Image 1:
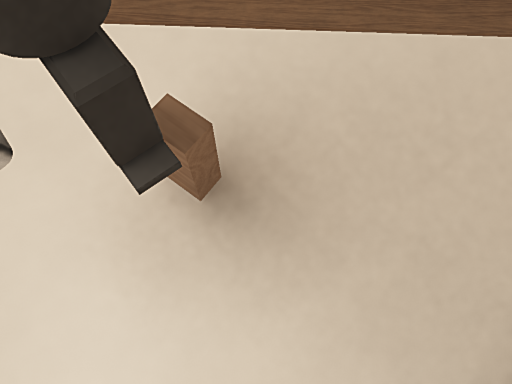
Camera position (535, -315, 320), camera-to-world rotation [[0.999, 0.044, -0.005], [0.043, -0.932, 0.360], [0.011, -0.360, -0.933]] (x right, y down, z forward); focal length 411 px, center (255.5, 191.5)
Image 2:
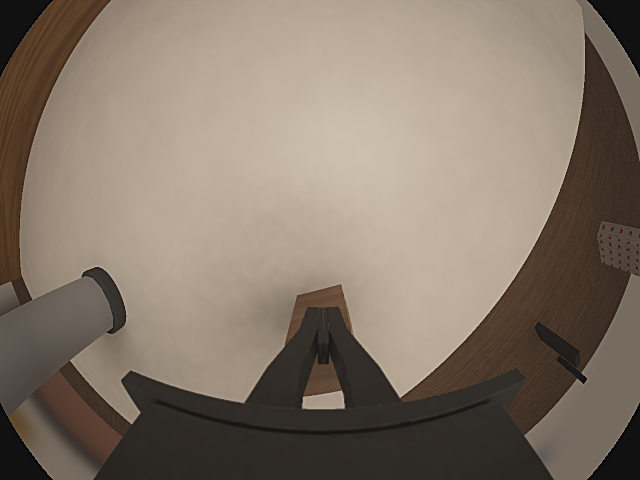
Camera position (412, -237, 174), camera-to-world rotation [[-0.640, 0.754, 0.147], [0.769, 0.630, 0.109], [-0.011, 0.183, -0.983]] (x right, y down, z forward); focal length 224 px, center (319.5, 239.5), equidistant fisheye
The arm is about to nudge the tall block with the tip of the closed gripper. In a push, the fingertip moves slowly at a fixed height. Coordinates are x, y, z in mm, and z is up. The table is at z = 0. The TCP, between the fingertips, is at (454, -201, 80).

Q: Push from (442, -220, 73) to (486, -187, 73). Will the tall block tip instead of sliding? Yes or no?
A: Yes
